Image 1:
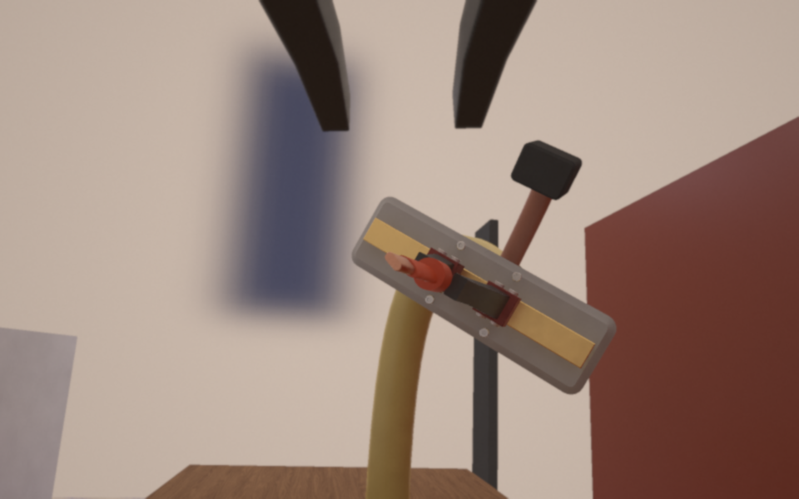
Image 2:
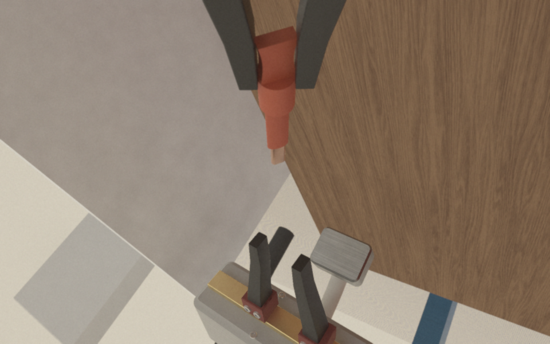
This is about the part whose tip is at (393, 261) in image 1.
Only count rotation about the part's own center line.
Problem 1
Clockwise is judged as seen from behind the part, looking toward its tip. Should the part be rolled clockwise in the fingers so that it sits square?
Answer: Yes
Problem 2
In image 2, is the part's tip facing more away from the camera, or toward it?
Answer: Away
